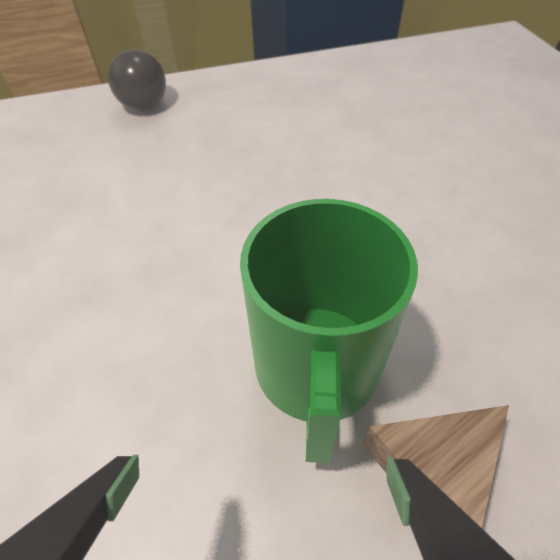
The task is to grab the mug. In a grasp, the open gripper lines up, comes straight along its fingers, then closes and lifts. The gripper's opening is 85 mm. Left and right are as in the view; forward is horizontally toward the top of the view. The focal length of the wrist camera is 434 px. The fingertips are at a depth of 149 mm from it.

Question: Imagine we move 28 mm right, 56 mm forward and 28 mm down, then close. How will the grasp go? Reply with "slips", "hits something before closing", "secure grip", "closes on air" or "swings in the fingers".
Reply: secure grip

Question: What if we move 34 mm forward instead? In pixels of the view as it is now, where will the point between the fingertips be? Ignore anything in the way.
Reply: [264, 375]

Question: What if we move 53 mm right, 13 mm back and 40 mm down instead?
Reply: [399, 526]
